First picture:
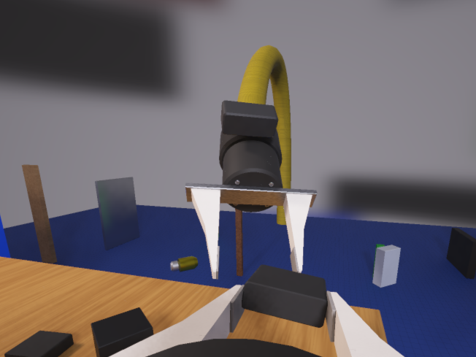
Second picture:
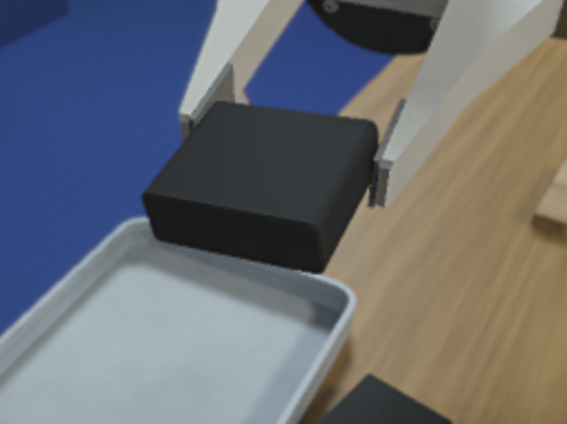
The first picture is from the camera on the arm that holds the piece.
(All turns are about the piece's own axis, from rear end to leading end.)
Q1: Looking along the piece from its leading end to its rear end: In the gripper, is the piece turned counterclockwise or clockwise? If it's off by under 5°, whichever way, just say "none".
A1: Counterclockwise
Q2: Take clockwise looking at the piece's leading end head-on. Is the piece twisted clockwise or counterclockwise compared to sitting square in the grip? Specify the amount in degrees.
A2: 8° counterclockwise
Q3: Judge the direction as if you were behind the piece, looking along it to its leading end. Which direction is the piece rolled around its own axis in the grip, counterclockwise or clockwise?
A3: Clockwise
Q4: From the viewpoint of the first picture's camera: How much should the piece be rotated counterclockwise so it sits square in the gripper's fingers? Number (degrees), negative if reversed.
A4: 8
